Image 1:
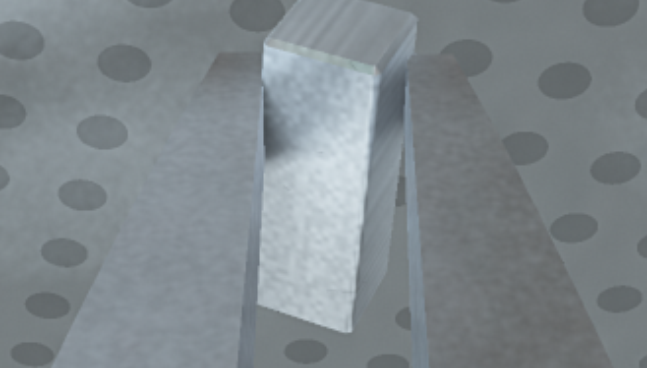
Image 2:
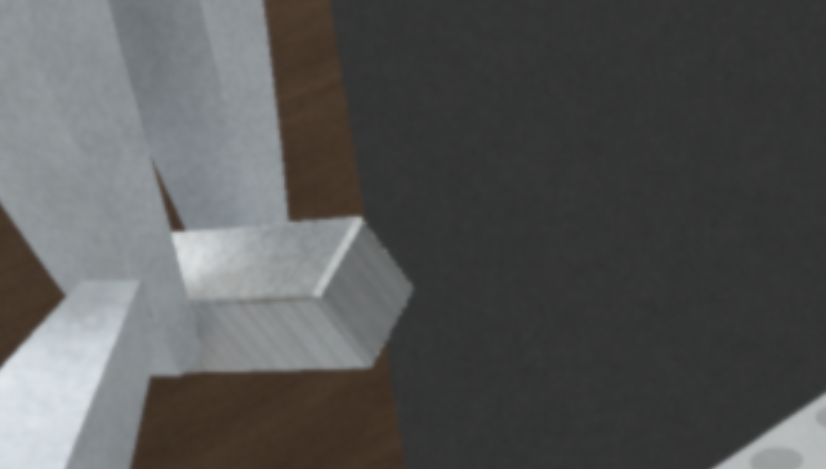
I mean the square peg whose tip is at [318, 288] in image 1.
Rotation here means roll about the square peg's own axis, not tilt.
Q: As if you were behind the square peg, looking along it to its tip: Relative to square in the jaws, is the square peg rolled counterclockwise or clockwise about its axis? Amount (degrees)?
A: Clockwise, 21°
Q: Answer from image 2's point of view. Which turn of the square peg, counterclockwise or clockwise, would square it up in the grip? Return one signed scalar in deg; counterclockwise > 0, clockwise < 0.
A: -21
